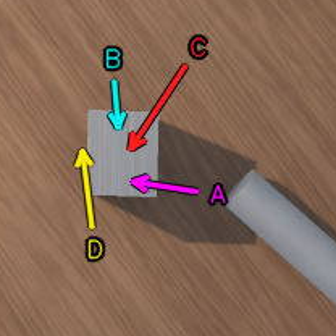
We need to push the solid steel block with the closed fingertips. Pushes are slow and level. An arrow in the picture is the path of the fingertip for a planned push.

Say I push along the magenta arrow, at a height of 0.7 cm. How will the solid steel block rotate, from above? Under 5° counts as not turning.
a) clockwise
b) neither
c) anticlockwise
a
